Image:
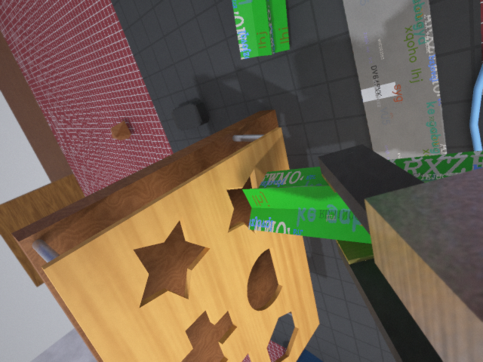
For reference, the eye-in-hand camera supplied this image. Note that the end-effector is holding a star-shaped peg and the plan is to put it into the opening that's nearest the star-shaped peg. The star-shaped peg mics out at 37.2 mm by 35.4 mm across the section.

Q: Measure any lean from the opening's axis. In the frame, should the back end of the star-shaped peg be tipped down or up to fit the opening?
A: down
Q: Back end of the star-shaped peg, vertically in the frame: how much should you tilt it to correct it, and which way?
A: 7°, down
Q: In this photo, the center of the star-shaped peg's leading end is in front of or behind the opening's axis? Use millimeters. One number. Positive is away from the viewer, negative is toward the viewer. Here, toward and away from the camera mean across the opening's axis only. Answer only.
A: +3.2
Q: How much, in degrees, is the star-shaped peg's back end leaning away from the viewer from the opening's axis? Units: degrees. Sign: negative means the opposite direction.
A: -8
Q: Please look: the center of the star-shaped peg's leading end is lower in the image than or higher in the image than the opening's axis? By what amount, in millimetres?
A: Higher, 2.3 mm
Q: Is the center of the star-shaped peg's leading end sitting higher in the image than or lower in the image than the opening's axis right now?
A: Higher
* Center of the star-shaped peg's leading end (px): x=264, y=203
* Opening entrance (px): x=247, y=204
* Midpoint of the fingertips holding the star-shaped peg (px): x=349, y=202
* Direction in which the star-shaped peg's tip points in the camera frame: [-0.66, 0.05, 0.75]
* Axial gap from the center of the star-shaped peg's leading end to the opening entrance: 10.1 mm
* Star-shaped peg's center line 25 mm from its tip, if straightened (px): x=301, y=210
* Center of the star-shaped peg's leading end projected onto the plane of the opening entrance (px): x=251, y=201
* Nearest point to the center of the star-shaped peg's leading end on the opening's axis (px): x=260, y=207
